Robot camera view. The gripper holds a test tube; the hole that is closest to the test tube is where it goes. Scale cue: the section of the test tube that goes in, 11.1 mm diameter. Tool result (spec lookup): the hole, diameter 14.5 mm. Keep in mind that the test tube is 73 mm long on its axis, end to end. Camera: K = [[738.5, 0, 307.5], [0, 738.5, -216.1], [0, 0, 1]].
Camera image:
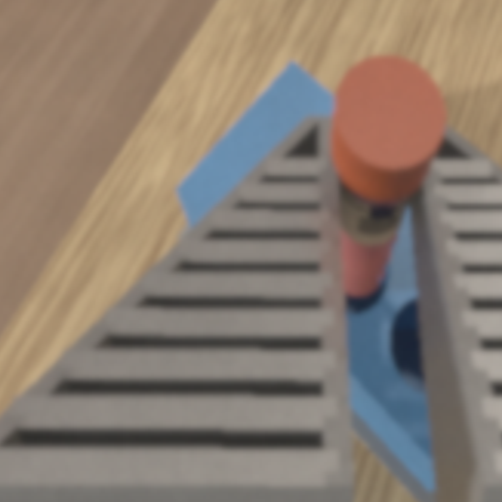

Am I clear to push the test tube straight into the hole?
Yes. It's lined up and straight, so slide it straight in.
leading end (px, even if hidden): (356, 261)
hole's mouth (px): (351, 267)
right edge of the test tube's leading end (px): (382, 262)
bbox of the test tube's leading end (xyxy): [329, 231, 382, 293]
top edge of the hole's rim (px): (349, 224)
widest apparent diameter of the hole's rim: 89 px
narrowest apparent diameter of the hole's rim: 76 px
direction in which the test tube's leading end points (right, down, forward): [-0.01, 0.71, 0.71]
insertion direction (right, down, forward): [0.00, 0.71, 0.71]
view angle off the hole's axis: 12°
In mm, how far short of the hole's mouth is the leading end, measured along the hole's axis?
Can't tell exactly when looking along the axis: probably 0 to 12 mm. A side view would settle it.
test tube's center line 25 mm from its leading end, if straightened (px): (364, 223)
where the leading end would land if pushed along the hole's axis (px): (355, 265)
